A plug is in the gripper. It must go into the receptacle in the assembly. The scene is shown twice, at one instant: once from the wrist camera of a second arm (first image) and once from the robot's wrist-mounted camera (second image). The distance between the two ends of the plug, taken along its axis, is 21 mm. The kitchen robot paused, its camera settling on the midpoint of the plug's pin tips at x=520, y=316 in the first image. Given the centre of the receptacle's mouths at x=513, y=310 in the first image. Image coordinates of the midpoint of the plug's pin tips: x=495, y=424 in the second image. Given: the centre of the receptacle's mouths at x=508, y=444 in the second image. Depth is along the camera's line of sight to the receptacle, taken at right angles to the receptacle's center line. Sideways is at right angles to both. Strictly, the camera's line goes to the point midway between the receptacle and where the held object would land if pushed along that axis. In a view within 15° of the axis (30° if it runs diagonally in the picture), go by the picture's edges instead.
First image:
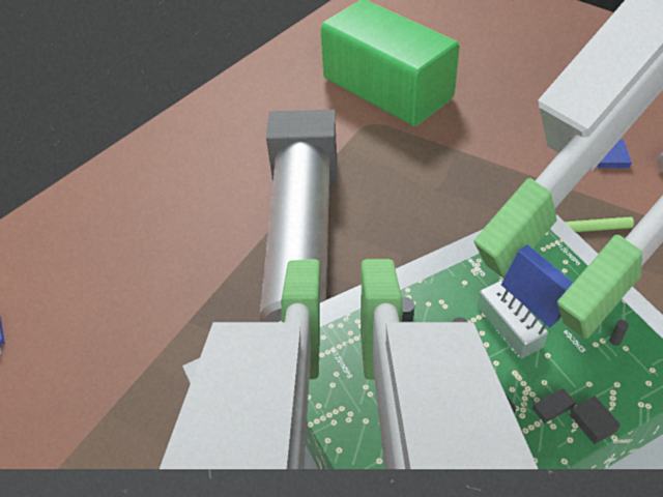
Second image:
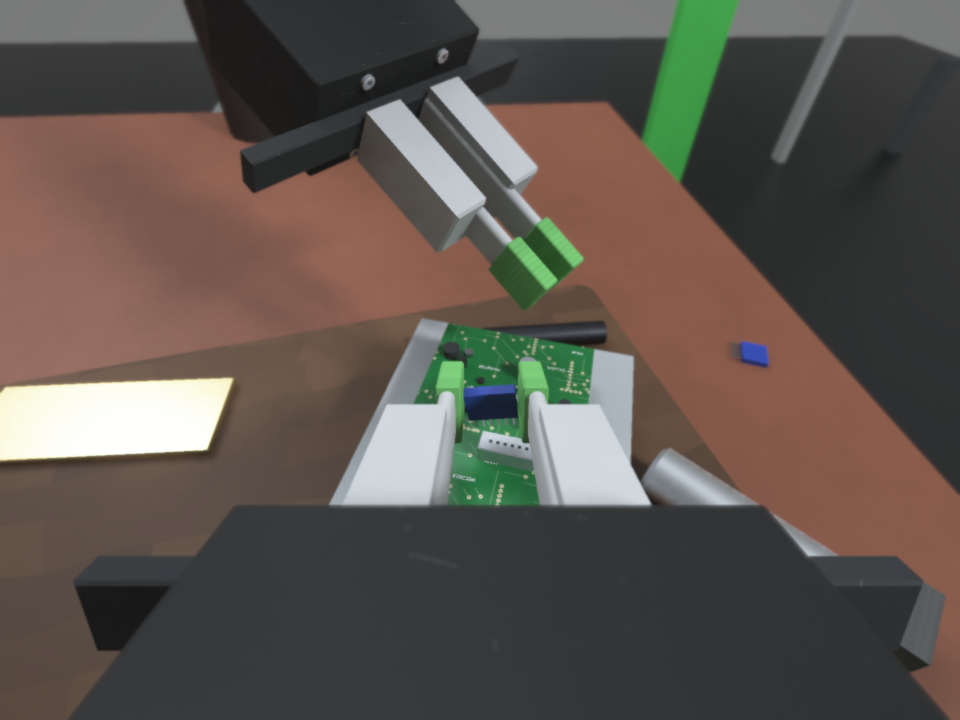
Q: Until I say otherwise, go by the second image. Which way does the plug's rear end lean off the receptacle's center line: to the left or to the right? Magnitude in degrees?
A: left, 7°
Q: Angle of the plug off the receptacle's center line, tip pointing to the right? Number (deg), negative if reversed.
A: 7
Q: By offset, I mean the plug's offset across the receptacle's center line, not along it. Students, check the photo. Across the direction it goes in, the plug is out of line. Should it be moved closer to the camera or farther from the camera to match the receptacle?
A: Closer
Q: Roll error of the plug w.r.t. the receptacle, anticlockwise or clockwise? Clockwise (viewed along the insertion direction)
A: anticlockwise
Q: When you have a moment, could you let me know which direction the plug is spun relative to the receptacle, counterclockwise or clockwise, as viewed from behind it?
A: Counterclockwise
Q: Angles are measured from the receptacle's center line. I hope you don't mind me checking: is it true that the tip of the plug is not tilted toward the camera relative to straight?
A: Yes
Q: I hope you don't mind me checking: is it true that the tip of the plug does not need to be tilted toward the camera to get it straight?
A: No
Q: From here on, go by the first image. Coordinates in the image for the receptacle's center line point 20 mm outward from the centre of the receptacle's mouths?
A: x=525, y=263
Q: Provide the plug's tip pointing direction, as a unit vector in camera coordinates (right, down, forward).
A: [-0.12, 0.62, 0.78]
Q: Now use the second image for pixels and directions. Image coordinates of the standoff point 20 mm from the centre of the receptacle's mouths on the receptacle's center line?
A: x=512, y=409
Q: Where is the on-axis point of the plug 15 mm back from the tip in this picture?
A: x=491, y=400
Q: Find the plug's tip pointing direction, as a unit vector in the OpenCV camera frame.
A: [0.11, 0.62, 0.77]
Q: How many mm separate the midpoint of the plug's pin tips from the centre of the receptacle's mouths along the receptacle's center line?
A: 5.9 mm
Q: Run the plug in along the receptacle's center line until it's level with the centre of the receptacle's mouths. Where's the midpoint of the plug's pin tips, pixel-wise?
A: x=494, y=434
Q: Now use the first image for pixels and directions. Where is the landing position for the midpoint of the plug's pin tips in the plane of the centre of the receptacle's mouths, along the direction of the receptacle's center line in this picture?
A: x=517, y=329
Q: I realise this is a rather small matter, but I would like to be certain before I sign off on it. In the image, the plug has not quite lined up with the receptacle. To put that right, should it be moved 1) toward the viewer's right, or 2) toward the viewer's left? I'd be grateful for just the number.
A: 2
